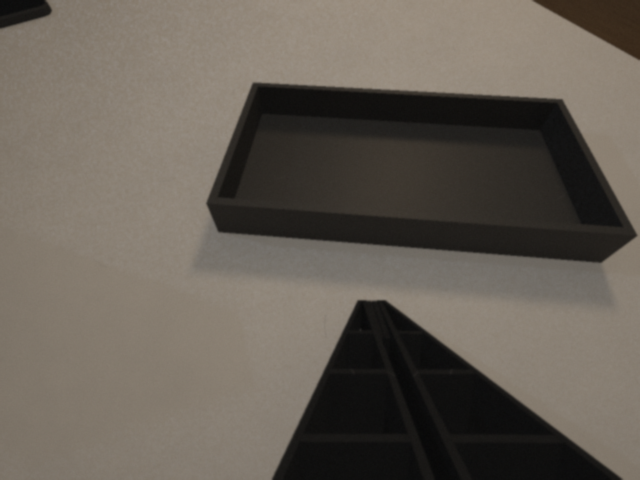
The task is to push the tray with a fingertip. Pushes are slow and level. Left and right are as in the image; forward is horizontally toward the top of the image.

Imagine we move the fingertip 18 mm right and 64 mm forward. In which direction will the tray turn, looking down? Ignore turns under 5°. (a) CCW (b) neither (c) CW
b

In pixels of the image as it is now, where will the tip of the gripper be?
[395, 194]

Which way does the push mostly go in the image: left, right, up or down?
up

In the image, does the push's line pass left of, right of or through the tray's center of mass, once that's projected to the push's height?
Through it
